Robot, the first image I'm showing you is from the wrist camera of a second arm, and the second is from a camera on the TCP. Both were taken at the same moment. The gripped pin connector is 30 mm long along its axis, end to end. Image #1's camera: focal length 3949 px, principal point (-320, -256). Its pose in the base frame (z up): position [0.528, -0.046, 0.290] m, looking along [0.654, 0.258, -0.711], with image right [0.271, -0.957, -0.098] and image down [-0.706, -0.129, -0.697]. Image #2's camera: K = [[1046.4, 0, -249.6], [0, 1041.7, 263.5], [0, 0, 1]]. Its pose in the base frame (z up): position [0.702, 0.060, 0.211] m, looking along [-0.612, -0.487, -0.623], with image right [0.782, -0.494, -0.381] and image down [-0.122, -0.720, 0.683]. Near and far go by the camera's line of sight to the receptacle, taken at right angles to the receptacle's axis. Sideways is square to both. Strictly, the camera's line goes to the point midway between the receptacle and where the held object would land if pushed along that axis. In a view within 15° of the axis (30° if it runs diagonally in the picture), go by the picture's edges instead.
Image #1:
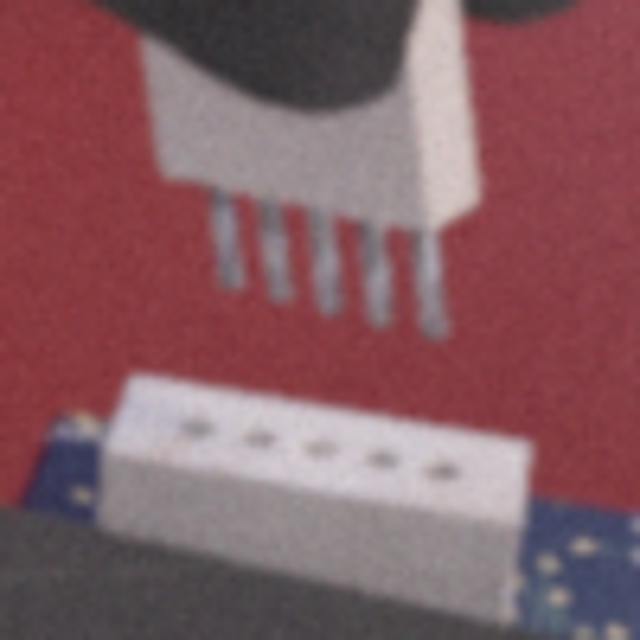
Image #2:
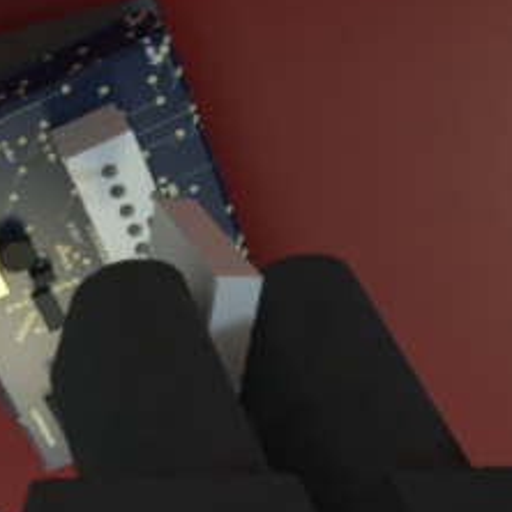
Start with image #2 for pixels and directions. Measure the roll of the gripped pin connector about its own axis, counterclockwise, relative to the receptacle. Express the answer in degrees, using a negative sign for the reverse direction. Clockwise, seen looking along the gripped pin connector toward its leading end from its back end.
-28
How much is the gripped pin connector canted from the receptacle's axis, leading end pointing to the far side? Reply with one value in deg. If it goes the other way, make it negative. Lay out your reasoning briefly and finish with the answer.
If it were straight, the gripped pin connector would be seen about 38° from end-on
It's seen about 27° from end-on
Its back end leans 38 - 27 = 11° to the near side, so its leading end points to the far side
=> 11
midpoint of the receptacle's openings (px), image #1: (318, 447)
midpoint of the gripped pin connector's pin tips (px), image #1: (331, 308)
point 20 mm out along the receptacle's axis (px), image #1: (350, 130)
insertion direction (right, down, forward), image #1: [-0.03, 0.94, 0.35]
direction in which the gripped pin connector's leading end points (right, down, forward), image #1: [0.16, 0.95, 0.28]
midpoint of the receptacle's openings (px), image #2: (126, 211)
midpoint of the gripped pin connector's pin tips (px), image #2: (147, 246)
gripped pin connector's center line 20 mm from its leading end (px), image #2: (194, 316)
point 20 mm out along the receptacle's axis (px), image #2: (177, 298)
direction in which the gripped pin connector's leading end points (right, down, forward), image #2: [0.09, -0.40, 0.91]
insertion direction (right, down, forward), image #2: [0.00, -0.56, 0.83]
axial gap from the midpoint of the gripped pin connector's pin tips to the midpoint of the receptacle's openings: 8.9 mm
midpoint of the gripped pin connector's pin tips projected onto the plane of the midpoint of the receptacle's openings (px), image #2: (126, 210)
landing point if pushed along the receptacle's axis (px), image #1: (317, 446)
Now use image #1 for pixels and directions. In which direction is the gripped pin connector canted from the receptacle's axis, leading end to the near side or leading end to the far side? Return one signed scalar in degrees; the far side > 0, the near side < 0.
-1
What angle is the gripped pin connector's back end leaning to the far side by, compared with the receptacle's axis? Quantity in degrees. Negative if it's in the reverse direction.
1
